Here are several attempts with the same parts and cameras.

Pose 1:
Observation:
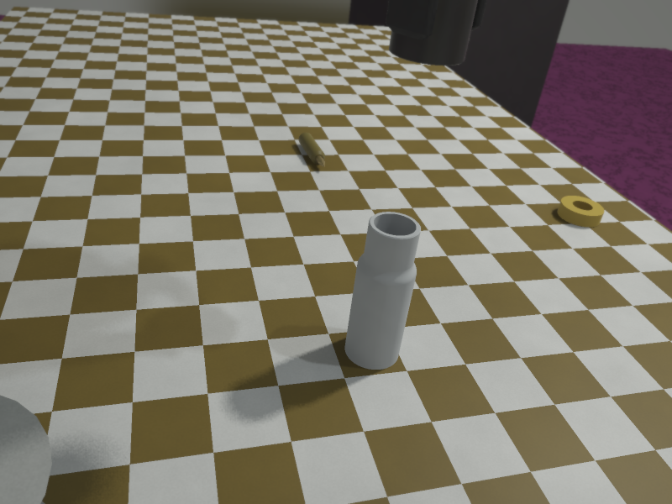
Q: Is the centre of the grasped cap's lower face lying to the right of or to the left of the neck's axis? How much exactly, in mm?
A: 0 mm
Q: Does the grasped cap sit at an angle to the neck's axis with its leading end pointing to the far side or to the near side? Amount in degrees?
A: 0 degrees

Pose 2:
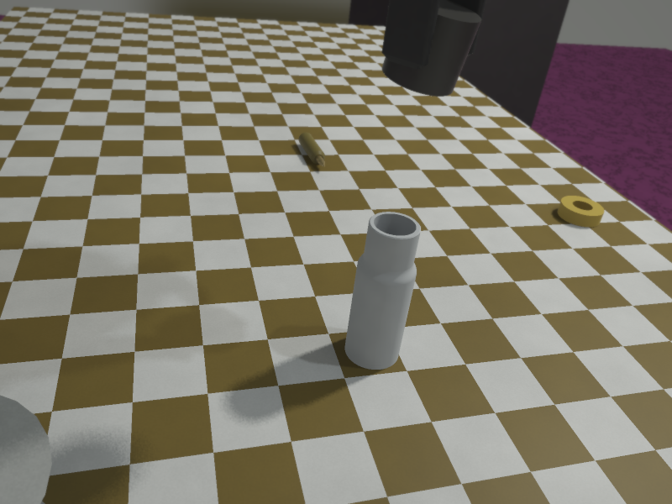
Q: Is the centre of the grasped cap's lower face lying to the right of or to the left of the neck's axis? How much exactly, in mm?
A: 1 mm left
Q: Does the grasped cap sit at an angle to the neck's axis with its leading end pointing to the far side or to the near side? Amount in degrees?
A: 3 degrees to the far side

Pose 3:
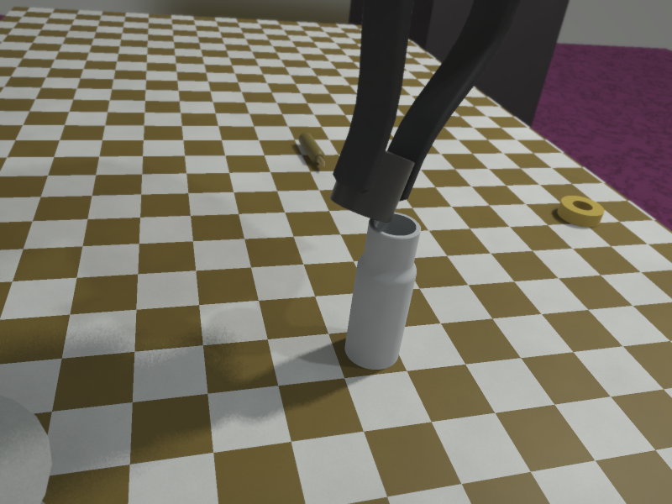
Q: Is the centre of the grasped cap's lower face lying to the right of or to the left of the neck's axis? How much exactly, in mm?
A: 14 mm left
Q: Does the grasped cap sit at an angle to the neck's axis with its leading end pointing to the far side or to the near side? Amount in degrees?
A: 21 degrees to the near side

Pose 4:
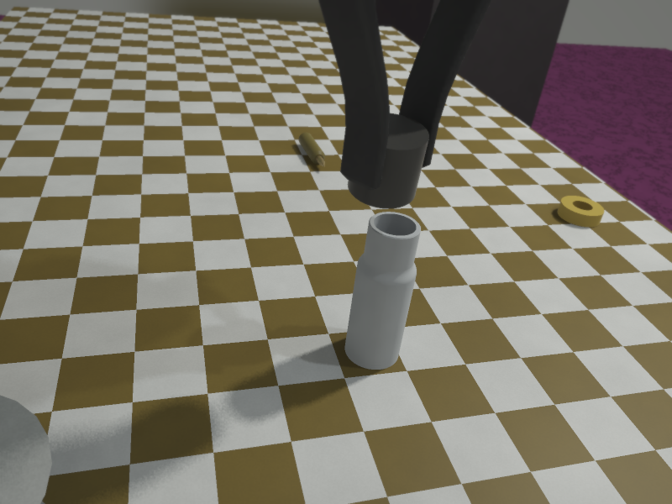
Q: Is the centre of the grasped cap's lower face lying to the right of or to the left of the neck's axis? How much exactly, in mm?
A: 7 mm left
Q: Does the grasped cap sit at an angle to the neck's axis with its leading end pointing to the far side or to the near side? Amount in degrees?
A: 8 degrees to the far side

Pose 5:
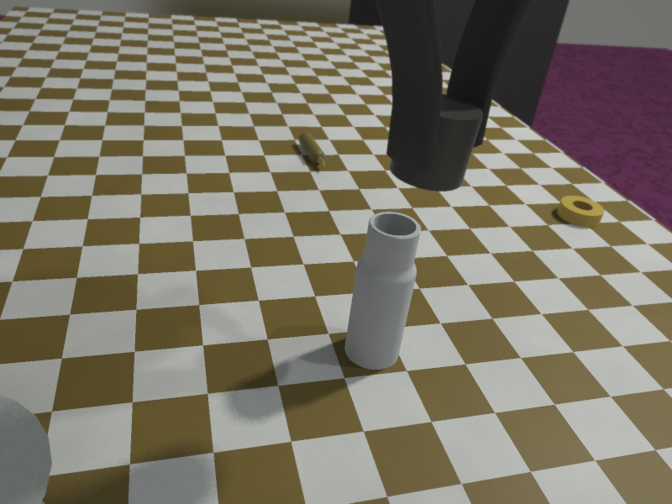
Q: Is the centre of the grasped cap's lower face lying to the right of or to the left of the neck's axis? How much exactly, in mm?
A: 7 mm right
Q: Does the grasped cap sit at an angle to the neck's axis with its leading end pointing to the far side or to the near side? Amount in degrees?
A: 1 degree to the near side
